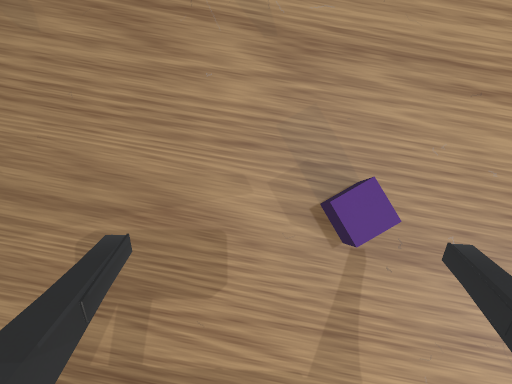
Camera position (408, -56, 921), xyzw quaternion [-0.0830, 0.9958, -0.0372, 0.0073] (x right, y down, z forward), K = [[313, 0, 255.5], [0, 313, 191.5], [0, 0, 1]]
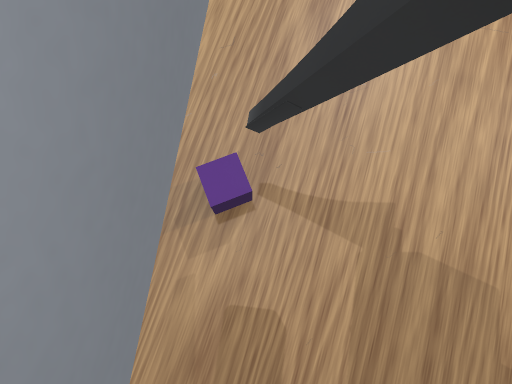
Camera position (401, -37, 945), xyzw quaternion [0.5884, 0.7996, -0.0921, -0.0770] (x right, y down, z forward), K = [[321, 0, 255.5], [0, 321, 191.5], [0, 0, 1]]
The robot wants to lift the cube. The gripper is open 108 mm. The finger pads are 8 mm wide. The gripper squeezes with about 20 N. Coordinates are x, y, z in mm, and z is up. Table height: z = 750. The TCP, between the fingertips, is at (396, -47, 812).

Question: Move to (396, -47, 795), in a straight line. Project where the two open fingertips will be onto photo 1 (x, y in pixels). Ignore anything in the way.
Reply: (148, 238) and (419, 246)

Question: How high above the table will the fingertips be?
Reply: 45 mm

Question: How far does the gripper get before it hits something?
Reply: All the way

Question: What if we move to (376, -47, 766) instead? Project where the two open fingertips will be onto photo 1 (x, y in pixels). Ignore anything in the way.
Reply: (209, 242) and (431, 248)

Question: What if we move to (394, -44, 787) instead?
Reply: (159, 245) and (414, 252)

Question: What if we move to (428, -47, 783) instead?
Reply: (87, 224) and (332, 231)

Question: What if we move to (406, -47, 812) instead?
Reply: (104, 236) and (417, 245)

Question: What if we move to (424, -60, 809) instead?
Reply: (67, 194) and (367, 202)
